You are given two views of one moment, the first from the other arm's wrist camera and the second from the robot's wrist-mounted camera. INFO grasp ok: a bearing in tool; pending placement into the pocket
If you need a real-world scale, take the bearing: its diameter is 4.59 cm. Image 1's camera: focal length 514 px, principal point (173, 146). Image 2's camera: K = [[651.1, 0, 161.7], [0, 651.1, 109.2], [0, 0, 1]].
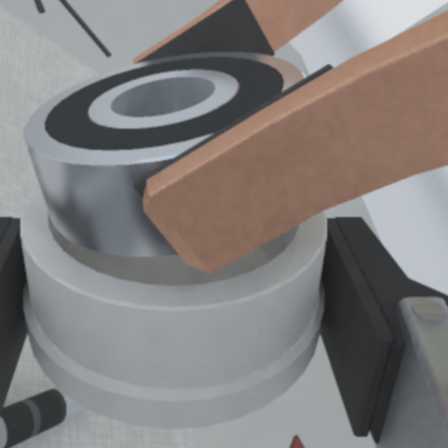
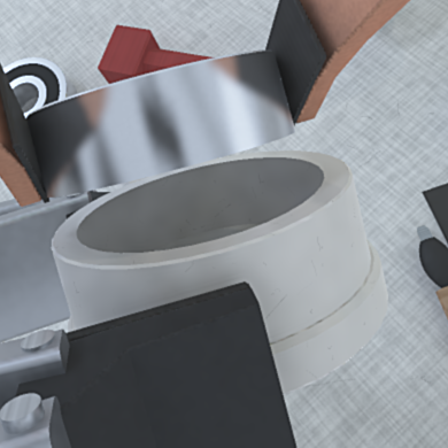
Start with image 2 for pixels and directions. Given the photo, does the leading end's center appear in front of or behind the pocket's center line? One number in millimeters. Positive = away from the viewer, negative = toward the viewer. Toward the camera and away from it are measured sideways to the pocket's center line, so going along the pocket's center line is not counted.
-0.9
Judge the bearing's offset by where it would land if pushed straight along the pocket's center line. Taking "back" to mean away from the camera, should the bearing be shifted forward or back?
back
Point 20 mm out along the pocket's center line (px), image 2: (171, 94)
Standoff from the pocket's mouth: 7.9 mm
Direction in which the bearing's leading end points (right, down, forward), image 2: [0.25, 0.97, -0.04]
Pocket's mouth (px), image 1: (173, 202)
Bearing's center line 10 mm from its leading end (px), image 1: (167, 121)
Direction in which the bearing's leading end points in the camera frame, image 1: [0.18, 0.89, 0.42]
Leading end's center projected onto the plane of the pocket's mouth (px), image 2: (181, 204)
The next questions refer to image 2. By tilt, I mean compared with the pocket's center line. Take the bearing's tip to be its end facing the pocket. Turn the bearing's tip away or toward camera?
away
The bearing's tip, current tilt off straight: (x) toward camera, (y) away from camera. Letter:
x
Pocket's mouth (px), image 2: (198, 198)
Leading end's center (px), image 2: (171, 163)
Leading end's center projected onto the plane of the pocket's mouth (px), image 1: (178, 211)
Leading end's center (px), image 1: (178, 173)
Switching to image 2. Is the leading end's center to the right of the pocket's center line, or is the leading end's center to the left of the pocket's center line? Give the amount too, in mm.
Left, 3.2 mm
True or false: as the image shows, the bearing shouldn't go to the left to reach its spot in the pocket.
True
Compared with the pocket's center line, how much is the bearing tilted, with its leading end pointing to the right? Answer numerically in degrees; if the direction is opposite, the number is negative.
0
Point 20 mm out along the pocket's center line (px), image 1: (173, 102)
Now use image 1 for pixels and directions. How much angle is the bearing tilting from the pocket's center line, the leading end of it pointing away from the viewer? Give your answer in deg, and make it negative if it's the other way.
0
